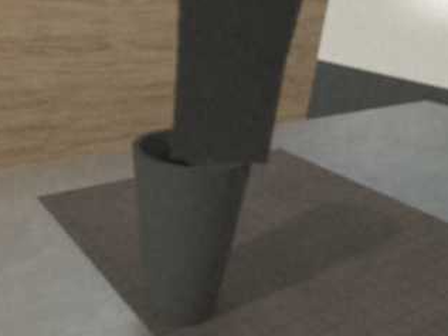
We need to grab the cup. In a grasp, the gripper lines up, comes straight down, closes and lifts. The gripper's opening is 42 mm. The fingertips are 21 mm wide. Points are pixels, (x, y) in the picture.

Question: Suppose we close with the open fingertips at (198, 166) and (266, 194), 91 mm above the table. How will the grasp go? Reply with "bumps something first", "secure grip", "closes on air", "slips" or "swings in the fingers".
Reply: secure grip
